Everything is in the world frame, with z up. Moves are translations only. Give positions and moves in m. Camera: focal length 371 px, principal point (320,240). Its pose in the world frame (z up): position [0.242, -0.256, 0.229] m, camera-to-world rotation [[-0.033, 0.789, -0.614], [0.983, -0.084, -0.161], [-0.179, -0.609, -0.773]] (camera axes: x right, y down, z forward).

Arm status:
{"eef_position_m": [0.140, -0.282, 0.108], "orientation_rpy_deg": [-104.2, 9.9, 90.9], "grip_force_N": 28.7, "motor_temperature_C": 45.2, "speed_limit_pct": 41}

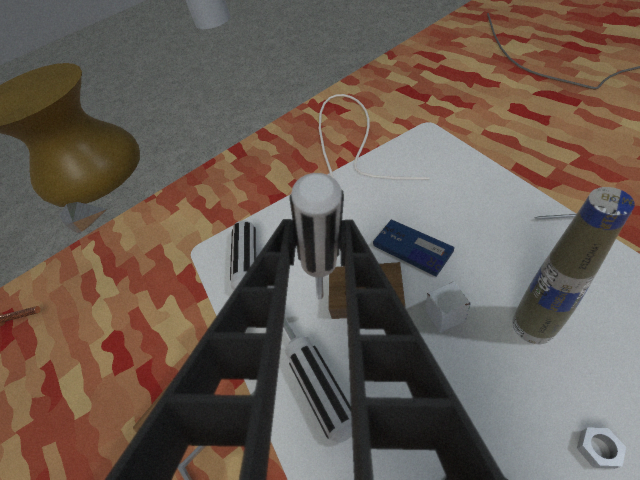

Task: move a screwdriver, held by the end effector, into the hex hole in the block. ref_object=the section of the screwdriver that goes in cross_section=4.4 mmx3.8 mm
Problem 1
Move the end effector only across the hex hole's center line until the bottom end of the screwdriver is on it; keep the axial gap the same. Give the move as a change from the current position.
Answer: [-0.012, 0.015, 0.000]

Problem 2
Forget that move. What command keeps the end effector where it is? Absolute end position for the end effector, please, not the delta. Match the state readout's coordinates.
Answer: [0.140, -0.282, 0.108]

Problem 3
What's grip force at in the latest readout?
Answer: 28.7 N
